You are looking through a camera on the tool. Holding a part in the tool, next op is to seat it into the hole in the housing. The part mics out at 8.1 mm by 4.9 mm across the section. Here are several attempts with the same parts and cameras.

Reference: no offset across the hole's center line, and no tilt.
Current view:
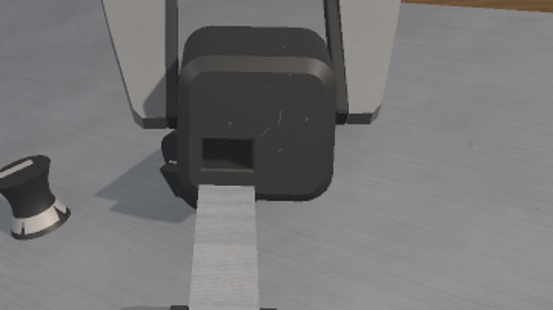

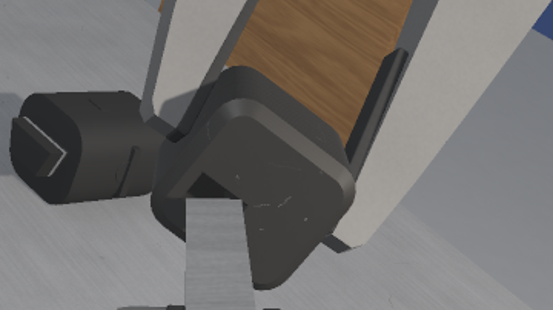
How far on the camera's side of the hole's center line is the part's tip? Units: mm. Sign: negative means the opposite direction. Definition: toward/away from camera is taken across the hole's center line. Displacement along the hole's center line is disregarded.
0

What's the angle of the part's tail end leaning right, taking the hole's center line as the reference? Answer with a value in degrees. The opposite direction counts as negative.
1
